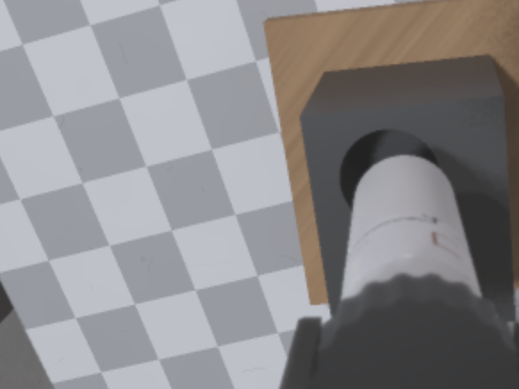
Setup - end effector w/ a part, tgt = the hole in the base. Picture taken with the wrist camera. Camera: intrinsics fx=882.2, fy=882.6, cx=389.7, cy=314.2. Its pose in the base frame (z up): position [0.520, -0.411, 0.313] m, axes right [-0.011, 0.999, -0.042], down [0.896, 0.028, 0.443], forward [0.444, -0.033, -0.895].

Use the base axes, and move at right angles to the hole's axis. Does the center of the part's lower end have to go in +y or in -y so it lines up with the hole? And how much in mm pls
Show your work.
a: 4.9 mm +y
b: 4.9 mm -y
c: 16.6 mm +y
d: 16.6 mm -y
Move right ≈ -4.6 mm, along [0.09, 1.00, 0.00]
Move away from the camera ≈ 3.1 mm, along [1.00, -0.09, 0.00]
y: -4.6 × 1.0 + 3.1 × -0.09 = -4.9 mm
=> b

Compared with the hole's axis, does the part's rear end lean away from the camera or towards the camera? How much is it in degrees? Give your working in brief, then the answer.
If it were straight, the part would be seen about 19° from end-on
It's seen about 16° from end-on
Its rear end leans 19 - 16 = 3° towards the camera, so its tip points away from the camera
=> 3° towards

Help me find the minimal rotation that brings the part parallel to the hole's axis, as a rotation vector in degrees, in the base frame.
[3, 4, 0]

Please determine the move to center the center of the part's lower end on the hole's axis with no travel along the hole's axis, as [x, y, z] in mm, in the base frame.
[2.7, -4.8, 0.0]

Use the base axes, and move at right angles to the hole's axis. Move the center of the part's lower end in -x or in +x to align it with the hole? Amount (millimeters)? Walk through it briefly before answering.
Move right ≈ -4.6 mm, along [0.09, 1.00, 0.00]
Move away from the camera ≈ 3.1 mm, along [1.00, -0.09, 0.00]
x: -4.6 × 0.09 + 3.1 × 1.0 = 2.7 mm
=> 2.7 mm +x

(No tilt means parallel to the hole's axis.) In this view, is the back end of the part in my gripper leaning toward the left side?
No

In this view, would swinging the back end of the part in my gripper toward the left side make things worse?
No

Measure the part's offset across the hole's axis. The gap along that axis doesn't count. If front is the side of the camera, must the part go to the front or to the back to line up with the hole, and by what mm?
To the back, 3.1 mm.

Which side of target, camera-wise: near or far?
Near.
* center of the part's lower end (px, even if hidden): (404, 204)
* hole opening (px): (389, 179)
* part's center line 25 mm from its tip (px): (406, 234)
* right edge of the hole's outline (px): (440, 184)
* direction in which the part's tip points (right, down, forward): [0.00, -0.39, 0.92]
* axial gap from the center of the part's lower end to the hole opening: 28.6 mm
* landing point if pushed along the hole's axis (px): (407, 170)
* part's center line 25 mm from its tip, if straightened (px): (401, 240)
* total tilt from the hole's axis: 4°
